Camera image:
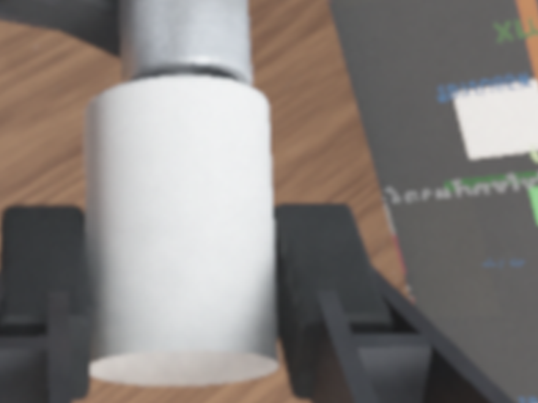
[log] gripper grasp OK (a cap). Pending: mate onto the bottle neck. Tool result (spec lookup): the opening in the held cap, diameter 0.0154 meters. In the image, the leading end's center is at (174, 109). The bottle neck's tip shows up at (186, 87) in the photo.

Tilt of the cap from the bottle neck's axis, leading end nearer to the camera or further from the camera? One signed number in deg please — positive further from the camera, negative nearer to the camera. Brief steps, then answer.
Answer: If it were straight, the cap would be seen about 67° from end-on
It's seen about 69° from end-on
Its tail end leans 69 - 67 = 2° further from the camera, so its leading end points nearer to the camera
So: -2
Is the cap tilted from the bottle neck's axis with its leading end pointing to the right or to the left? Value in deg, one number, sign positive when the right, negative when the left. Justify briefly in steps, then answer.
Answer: Leading end at (174, 109)
20 mm back along its center line: (179, 292)
If it were straight, that would be at (182, 290)
The difference has a component of 2.4 px to the left
At about 9.83 px/mm, that's 2.4 / 9.83 = 0.2 mm
Its tail end leans asin(0.2 / 20) = 1° that way, so its leading end points to the right
So: 1
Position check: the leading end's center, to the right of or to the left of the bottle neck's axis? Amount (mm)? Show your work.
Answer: Leading end at (174, 109), bottle neck at (186, 87)
Gap along the axis ≈ 3.4 mm
Pushed straight on, it lands at (173, 80)
Its miss has a component of 12.1 px to the left
Scale that way ≈ 9.4 px/mm
Offset = 12.1 / 9.4 = 1.3 mm
So: 1.3 mm left
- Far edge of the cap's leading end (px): (176, 140)
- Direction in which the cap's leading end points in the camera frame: [0.00, -0.97, 0.23]
